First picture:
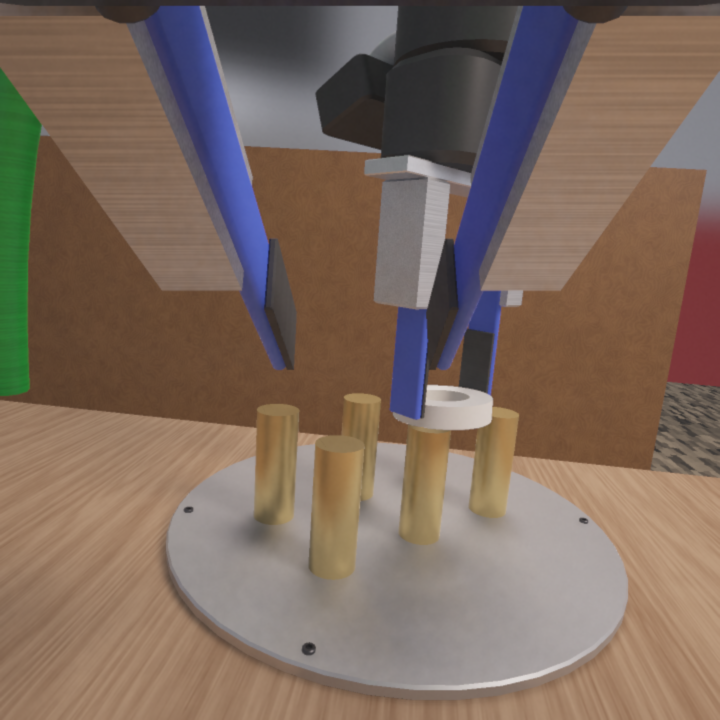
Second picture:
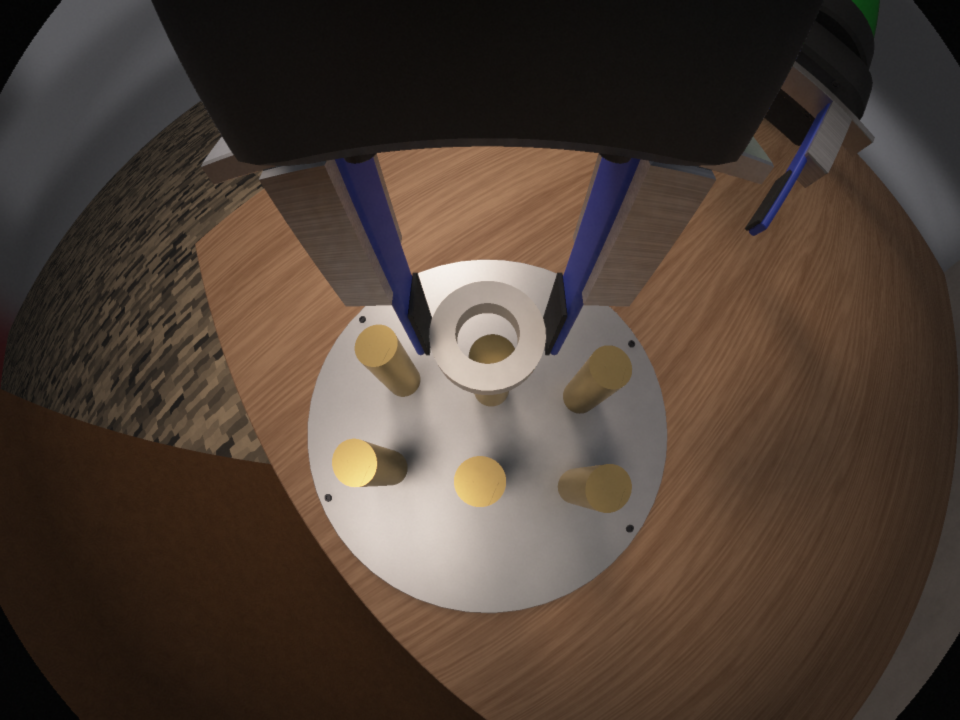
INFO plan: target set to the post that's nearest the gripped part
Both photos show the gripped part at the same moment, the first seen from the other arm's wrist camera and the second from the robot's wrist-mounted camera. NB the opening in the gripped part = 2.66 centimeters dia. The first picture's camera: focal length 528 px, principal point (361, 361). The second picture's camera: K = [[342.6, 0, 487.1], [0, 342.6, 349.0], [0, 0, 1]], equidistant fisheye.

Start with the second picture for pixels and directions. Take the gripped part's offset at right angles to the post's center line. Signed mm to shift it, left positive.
-2 mm
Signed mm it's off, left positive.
2 mm
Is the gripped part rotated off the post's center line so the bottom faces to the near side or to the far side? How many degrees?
Far side, 4 degrees
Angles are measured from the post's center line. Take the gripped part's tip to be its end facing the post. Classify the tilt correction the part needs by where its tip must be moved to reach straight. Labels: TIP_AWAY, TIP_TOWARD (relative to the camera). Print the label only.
TIP_TOWARD
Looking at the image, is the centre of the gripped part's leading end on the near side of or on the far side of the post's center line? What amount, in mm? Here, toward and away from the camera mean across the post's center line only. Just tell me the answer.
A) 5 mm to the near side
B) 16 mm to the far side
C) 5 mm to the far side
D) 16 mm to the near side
C
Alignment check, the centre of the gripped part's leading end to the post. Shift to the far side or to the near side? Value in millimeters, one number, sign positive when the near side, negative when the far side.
5
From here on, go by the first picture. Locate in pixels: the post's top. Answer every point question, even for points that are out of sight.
(429, 426)
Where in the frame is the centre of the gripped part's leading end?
(441, 416)
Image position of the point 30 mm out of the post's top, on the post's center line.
(435, 367)
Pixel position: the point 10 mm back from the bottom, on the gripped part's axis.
(442, 396)
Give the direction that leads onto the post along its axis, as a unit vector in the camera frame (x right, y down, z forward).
[-0.07, 0.98, 0.20]
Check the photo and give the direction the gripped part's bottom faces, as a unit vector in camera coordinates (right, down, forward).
[-0.02, 0.99, 0.15]
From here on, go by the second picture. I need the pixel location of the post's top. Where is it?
(492, 356)
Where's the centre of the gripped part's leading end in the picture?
(487, 341)
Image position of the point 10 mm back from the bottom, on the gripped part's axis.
(487, 333)
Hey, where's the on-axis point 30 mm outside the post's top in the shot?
(493, 328)
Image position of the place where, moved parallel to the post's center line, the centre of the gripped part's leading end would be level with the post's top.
(487, 346)
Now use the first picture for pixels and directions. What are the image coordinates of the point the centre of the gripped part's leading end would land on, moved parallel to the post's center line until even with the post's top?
(440, 428)
